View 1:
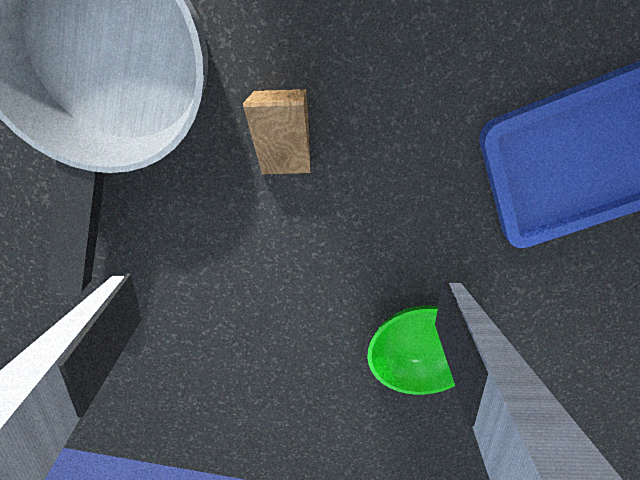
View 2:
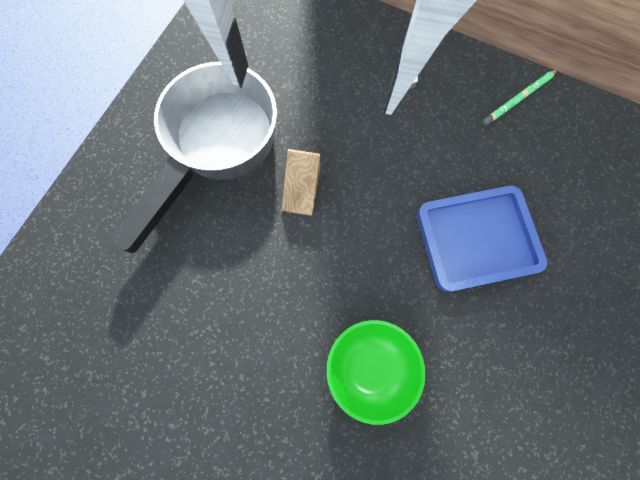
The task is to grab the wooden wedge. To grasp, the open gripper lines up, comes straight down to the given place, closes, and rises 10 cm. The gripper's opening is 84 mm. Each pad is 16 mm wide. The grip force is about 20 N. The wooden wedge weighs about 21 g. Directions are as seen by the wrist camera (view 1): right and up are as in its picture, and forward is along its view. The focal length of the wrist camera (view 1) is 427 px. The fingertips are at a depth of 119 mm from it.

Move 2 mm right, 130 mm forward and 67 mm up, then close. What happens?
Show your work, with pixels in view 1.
Open fingertips: [236, 152] and [380, 155]
Their height above the table: 26 mm
Way in: clear.
Between the pads: nothing. They close 3 mm short of it.
Answer: The fingers miss it, and close on air.

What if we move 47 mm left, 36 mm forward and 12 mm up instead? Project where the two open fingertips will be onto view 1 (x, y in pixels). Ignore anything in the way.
[51, 251] and [281, 255]

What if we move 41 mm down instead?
[137, 442] and [438, 449]

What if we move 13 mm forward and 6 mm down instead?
[154, 312] and [426, 317]

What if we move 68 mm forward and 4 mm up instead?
[203, 267] and [395, 270]

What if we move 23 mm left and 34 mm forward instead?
[113, 284] and [347, 288]

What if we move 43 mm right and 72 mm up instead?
[290, 38] and [592, 42]

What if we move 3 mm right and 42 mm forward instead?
[193, 282] and [416, 287]
